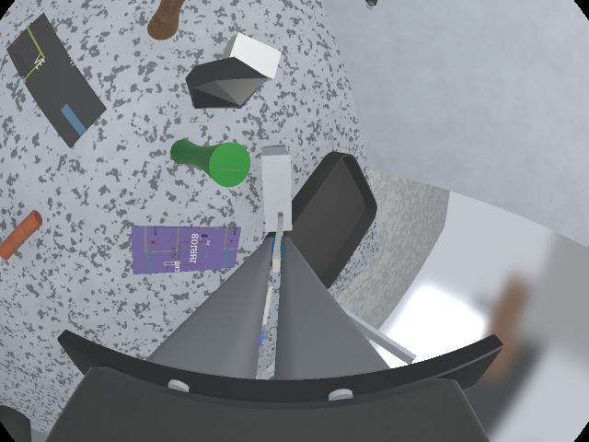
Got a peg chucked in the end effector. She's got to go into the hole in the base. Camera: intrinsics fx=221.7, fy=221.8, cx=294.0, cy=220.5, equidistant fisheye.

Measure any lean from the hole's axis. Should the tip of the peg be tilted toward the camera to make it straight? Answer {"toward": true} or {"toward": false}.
{"toward": true}
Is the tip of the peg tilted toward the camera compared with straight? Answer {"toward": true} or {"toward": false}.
{"toward": false}
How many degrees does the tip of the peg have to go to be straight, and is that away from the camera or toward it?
7.8°, toward the camera
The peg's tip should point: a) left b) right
a
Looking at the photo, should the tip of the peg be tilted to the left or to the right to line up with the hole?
To the left.
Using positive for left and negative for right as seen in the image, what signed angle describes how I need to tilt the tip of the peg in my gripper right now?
4.9°
